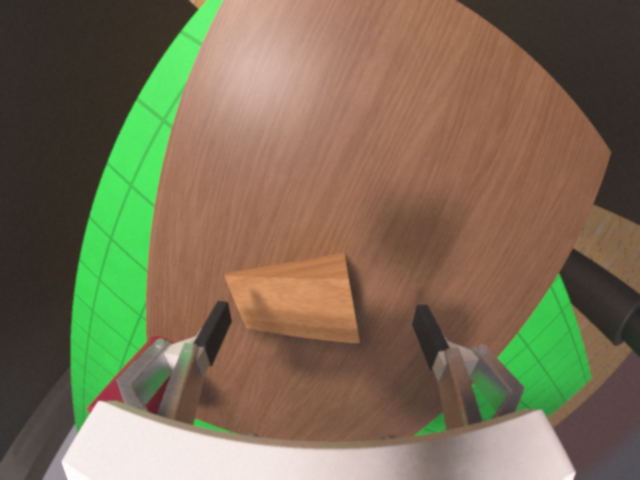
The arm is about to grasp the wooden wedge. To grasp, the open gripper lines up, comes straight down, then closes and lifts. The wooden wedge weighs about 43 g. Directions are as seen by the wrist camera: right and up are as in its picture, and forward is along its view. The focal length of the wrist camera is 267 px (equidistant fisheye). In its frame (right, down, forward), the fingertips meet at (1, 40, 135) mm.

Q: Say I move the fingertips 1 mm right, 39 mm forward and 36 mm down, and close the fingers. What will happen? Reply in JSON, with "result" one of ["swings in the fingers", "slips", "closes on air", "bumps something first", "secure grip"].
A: {"result": "closes on air"}

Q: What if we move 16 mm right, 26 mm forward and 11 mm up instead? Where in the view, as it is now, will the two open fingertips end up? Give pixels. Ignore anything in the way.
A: (268, 284) and (424, 285)

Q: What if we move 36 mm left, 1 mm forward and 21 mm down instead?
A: (179, 339) and (347, 353)

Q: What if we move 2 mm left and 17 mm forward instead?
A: (237, 304) and (401, 307)
